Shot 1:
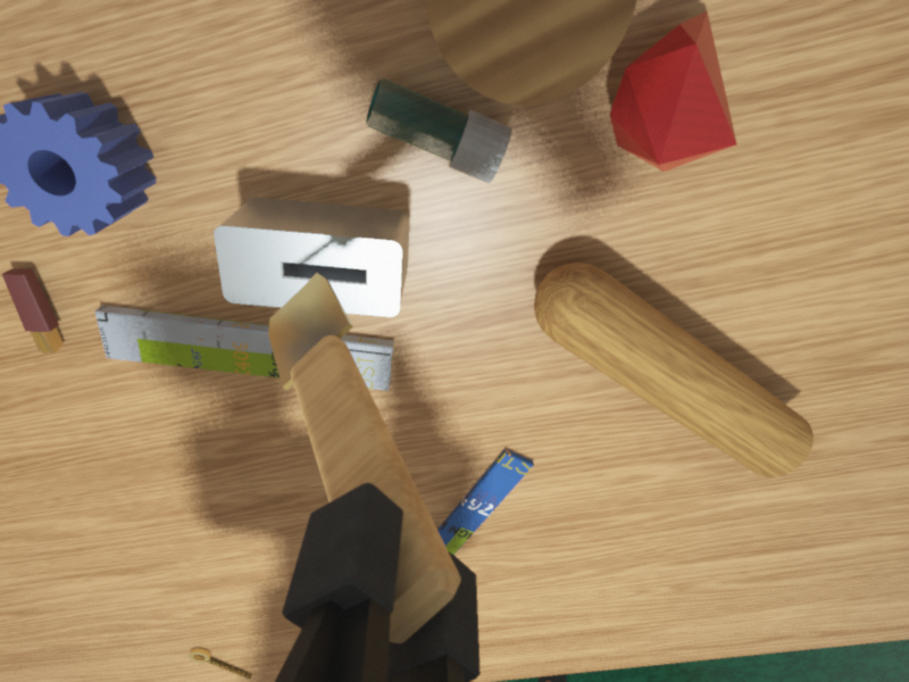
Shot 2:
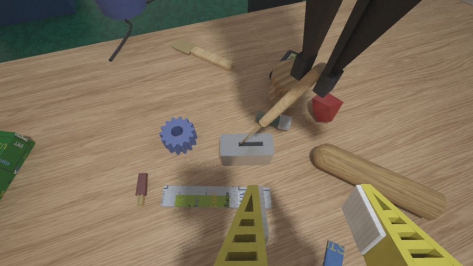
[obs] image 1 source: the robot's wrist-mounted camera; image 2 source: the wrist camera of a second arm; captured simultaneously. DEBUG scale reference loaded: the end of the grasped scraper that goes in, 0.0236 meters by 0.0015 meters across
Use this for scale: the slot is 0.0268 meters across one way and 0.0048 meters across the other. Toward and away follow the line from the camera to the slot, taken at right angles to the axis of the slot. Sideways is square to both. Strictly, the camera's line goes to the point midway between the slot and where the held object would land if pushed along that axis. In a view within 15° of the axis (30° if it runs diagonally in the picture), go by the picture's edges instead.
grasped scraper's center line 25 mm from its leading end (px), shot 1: [310, 337]
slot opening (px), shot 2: [251, 143]
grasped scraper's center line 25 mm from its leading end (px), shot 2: [258, 127]
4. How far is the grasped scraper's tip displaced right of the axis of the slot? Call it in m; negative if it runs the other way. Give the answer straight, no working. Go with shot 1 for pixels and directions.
-0.0045
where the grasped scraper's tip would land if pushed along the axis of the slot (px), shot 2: [245, 145]
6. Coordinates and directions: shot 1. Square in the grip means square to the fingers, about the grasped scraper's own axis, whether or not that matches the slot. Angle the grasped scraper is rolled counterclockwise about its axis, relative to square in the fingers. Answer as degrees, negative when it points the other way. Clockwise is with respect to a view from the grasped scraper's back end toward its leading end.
+4
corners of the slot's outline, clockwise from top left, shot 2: [238, 142], [262, 141], [263, 145], [238, 146]
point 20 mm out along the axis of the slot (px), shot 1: [309, 302]
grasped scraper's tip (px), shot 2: [246, 138]
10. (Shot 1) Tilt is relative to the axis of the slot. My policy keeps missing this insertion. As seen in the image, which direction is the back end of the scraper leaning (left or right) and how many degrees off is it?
Right, 21 degrees
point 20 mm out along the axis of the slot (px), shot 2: [252, 135]
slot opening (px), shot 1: [324, 273]
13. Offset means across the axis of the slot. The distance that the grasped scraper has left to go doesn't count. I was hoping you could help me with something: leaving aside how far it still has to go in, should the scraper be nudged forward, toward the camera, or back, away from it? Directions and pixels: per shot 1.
forward
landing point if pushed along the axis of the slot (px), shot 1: [306, 276]
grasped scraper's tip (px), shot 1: [294, 296]
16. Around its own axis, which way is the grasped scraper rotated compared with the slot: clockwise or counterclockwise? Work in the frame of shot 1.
counterclockwise
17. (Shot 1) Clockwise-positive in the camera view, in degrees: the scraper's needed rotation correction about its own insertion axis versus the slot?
43°
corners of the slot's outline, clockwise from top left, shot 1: [282, 263], [365, 270], [365, 284], [283, 276]
